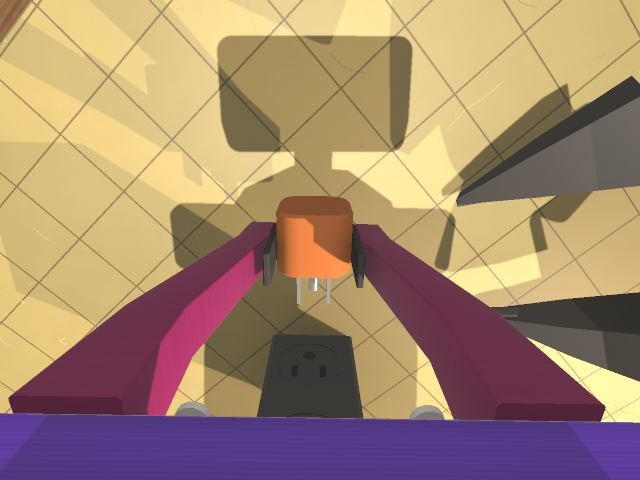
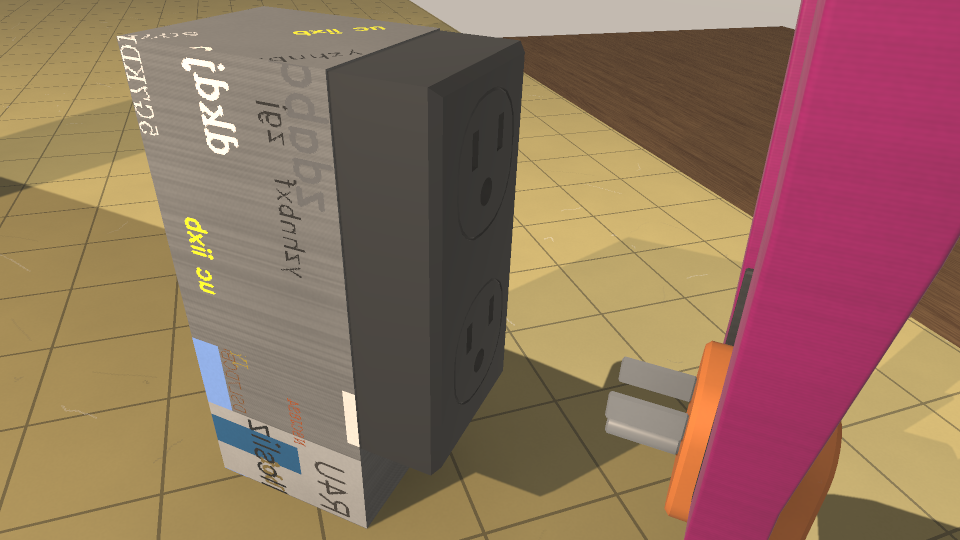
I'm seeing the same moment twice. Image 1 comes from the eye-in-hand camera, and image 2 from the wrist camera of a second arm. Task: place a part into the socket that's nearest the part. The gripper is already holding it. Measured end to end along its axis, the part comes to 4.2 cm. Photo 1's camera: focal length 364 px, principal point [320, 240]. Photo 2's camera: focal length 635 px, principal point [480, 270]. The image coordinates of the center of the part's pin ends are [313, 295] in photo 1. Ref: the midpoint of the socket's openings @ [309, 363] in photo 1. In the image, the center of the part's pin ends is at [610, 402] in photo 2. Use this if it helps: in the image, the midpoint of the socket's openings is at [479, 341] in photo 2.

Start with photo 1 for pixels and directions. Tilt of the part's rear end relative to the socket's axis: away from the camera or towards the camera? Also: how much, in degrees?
0°
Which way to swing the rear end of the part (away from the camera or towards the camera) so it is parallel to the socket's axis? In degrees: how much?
0°
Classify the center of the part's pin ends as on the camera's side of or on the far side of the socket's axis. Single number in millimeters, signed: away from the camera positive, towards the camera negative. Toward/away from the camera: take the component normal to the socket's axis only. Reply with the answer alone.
+5.0
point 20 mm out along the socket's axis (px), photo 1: [309, 326]
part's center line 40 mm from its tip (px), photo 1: [314, 209]
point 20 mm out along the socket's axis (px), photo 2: [559, 365]
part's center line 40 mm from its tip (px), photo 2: [803, 461]
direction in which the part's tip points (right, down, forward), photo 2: [-0.92, -0.23, 0.32]
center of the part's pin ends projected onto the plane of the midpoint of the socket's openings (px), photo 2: [476, 361]
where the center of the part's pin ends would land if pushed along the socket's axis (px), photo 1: [312, 356]
